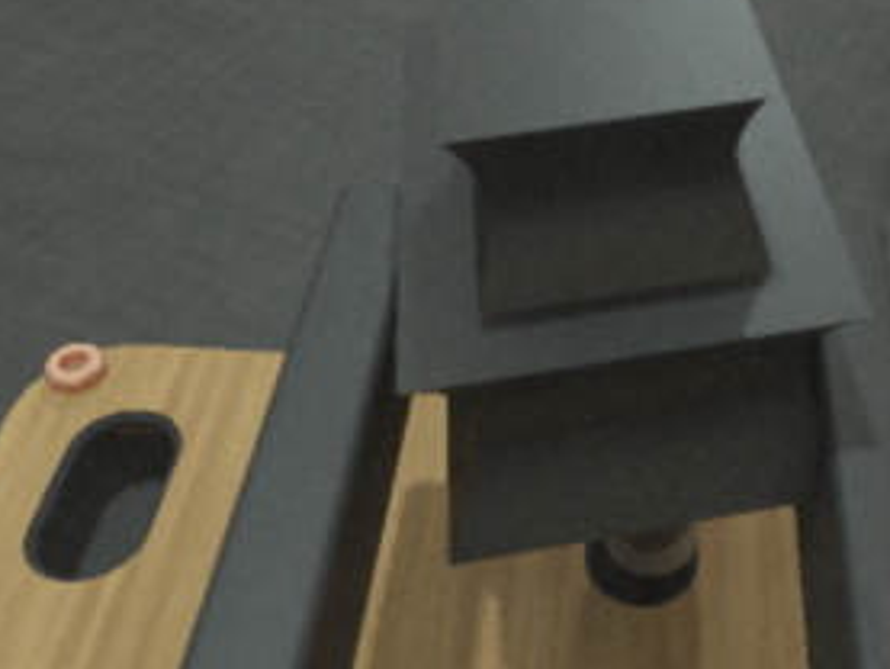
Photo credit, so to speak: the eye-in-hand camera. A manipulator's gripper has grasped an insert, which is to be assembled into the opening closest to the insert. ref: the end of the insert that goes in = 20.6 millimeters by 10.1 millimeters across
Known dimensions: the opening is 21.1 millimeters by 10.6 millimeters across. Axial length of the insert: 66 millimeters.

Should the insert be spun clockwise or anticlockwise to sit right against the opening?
clockwise
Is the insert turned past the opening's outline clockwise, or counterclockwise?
counterclockwise
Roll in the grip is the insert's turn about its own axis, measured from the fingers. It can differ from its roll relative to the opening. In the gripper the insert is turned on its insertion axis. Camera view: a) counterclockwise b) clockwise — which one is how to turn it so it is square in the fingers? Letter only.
b
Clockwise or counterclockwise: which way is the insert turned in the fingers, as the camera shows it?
counterclockwise
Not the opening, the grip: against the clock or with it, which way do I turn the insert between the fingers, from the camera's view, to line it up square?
with
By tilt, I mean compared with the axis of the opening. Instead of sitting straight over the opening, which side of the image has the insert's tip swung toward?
Right
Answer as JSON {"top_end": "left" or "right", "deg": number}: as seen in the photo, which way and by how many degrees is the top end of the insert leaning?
{"top_end": "left", "deg": 9}
